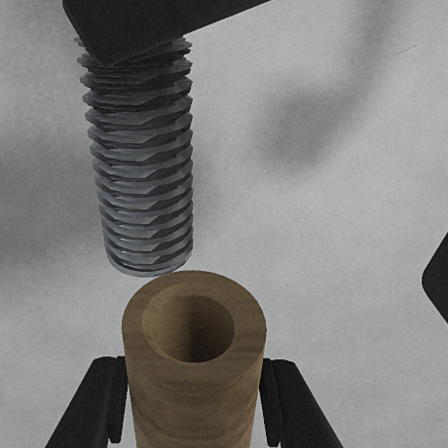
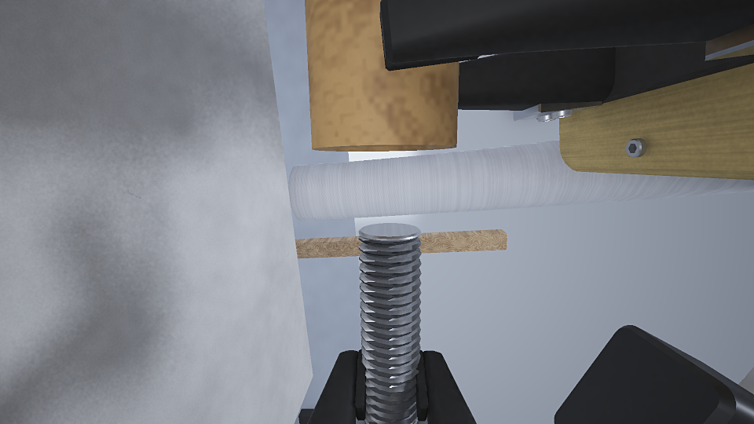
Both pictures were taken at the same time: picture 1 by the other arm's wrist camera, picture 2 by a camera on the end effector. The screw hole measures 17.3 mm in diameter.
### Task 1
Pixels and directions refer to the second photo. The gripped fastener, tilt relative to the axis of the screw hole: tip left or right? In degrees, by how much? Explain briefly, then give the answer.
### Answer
Tip at [389, 229]
50 mm back along its center line: [390, 405]
If it were straight, that would be at [391, 406]
The difference has a component of 0.0 px right
At about 3.63 px/mm, that's 0.0 / 3.63 = 0.0 mm
Its back end leans asin(0.0 / 50) = 0° that way
So: 0°

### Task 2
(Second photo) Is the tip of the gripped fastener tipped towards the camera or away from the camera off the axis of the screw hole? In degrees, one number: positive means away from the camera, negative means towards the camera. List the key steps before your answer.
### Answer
Tip at [389, 229]
50 mm back along its center line: [390, 405]
If it were straight, that would be at [391, 406]
The difference has a component of 1.4 px away from the camera
At about 2.92 px/mm, that's 1.4 / 2.92 = 0.5 mm
Its back end leans asin(0.5 / 50) = 1° that way, so its tip points towards the camera
So: -1

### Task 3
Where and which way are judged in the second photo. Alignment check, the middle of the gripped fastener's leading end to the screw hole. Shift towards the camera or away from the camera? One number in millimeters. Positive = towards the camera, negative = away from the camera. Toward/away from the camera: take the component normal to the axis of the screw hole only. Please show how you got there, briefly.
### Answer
The second photo: tip at [389, 229], screw hole at [383, 148]
The first photo: tip at [150, 249], screw hole at [193, 319]
Let g be the gap along the axis, d the offset away from the second photo's camera, and s the offset to the right in the second photo
s ≈ 1.1 mm
In the second photo it looks 19.4 mm out along the axis: 1.0 g + 0.04 d = 19.4
In the first photo it looks -7.9 mm across the axis (right is positive): -1.0 d + 0.02 s = -7.9
Solving: g = 19.1 mm, d = 7.9 mm
So: 7.9

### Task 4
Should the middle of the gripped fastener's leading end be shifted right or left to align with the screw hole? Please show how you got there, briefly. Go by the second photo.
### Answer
Tip at [389, 229], screw hole at [383, 148]
Gap along the axis ≈ 19.1 mm
Pushed straight in, it lands at [389, 150]
Its miss has a component of 5.1 px right
Scale that way ≈ 4.47 px/mm
Offset = 5.1 / 4.47 = 1.1 mm
So: Left
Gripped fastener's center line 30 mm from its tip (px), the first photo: [137, 81]
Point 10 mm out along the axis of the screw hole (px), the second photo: [384, 196]
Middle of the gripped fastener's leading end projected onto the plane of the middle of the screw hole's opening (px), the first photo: [154, 323]
